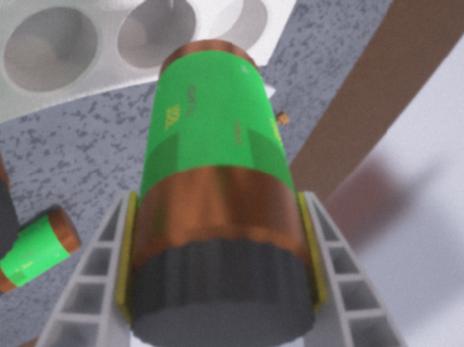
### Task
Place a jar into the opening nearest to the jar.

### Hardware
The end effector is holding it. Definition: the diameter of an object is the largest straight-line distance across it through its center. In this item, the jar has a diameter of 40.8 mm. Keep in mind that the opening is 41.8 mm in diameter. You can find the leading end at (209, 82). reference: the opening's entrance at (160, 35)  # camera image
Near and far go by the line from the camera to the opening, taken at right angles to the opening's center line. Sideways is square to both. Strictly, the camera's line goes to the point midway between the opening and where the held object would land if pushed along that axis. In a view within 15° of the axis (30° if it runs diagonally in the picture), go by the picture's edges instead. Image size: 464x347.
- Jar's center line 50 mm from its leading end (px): (215, 169)
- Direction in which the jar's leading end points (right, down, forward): [0.00, -0.84, 0.55]
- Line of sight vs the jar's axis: 30°
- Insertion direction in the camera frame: [-0.53, -0.80, 0.30]
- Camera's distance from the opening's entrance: 16.4 cm
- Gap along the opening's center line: 41.7 mm
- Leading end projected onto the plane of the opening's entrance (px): (160, 34)
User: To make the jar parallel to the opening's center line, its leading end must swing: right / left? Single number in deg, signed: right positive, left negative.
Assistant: -18
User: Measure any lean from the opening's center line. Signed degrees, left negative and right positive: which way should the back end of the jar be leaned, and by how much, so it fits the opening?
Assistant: +18°
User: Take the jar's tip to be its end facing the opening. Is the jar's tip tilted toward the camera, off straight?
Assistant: No.
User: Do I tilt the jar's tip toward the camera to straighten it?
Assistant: Yes.
